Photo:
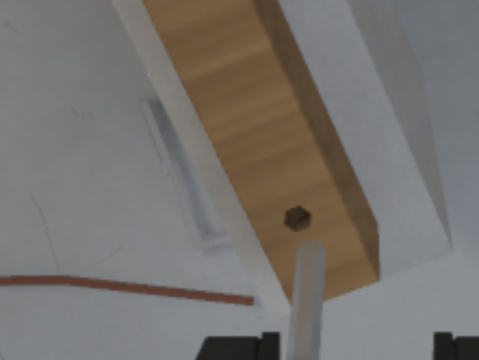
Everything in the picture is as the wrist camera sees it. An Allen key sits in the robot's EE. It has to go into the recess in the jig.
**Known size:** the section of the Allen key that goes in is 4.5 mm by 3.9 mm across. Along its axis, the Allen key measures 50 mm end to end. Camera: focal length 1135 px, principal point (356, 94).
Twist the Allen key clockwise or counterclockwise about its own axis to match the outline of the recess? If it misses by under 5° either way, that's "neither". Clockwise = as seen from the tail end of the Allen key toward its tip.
Counterclockwise
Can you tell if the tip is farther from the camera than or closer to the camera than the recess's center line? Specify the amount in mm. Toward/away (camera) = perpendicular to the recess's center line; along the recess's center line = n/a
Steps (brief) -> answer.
Tip at (311, 250), recess at (297, 219)
Gap along the axis ≈ 11.8 mm
Pushed straight in, it lands at (314, 218)
Its miss has a component of 2.3 px closer to the camera
Scale that way ≈ 5.34 px/mm
Offset = 2.3 / 5.34 = 0.4 mm
Answer: 0.4 mm closer
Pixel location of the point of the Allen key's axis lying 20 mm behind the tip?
(306, 313)
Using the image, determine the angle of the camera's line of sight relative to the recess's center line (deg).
26
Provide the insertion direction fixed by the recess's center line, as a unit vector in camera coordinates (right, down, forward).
[0.00, -0.33, 0.94]
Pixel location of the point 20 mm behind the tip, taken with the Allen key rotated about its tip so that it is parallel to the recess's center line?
(306, 313)
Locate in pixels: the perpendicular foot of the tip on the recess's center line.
(294, 250)
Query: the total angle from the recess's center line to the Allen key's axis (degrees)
0
